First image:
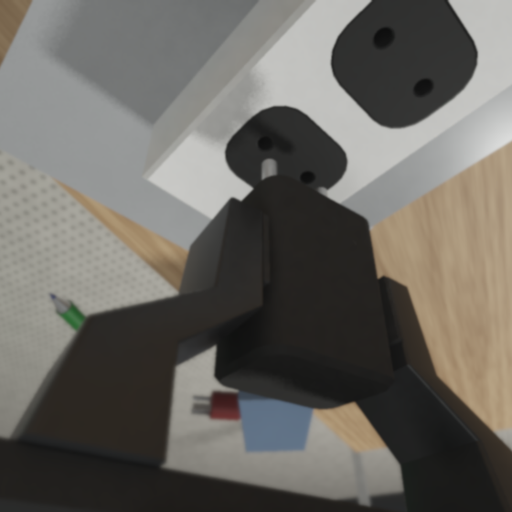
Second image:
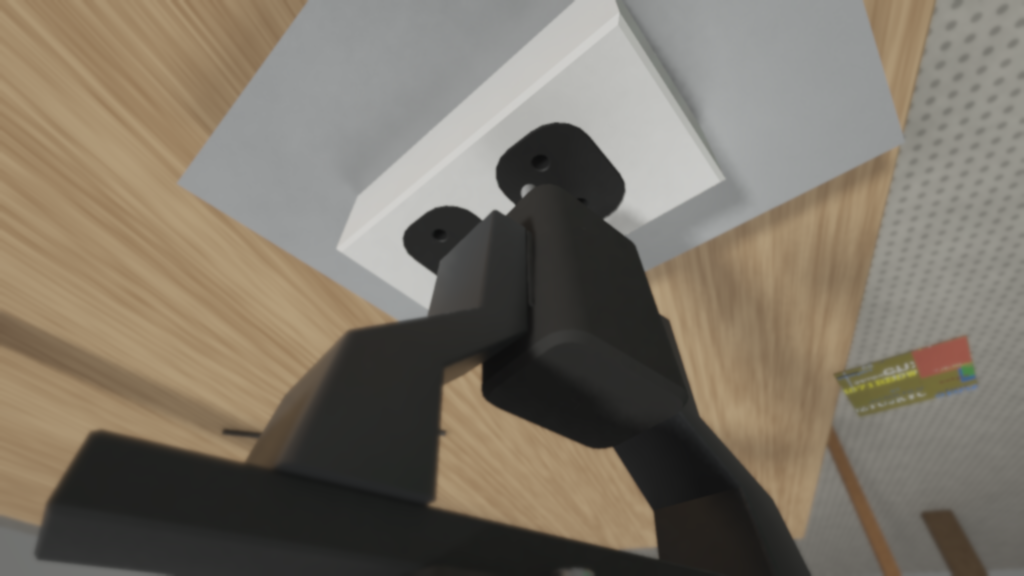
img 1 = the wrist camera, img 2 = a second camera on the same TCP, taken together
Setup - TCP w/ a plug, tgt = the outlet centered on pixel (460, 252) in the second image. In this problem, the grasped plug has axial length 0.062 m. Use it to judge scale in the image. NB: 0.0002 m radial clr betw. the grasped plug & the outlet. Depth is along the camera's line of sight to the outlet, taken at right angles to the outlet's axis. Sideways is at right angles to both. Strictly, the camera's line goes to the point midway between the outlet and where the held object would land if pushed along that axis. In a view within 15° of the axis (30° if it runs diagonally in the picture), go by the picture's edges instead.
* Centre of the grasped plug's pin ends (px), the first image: x=295, y=177
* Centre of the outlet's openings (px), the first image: x=404, y=64
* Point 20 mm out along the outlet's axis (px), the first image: x=425, y=106
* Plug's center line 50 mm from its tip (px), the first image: x=302, y=332
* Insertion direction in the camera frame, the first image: [-0.02, -0.78, 0.63]
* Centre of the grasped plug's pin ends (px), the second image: x=555, y=209
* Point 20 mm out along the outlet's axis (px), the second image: x=454, y=296
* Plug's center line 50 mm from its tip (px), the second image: x=578, y=349
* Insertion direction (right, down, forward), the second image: [0.03, -0.74, 0.67]
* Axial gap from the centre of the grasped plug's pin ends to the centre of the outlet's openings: 9.7 mm
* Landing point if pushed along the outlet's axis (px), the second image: x=554, y=188
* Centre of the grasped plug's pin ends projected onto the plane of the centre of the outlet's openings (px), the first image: x=293, y=157
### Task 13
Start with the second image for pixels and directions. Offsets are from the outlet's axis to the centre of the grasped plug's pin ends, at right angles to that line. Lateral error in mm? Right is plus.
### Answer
27.8 mm
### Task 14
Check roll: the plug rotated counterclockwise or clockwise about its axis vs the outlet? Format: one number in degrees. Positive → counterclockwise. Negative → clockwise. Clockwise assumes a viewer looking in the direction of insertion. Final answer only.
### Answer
9
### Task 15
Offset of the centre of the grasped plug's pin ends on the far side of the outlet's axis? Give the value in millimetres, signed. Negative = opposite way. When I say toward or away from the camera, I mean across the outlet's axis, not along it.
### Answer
-27.8
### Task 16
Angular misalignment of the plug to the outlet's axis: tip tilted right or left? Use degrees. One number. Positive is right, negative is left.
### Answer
-3
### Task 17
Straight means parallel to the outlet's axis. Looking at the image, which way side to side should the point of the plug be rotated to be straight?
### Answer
Right
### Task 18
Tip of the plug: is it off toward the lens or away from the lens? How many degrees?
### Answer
Away from the lens, 4°
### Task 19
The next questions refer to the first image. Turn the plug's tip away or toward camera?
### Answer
away
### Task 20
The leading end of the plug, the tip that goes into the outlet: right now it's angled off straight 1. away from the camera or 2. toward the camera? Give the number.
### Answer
2
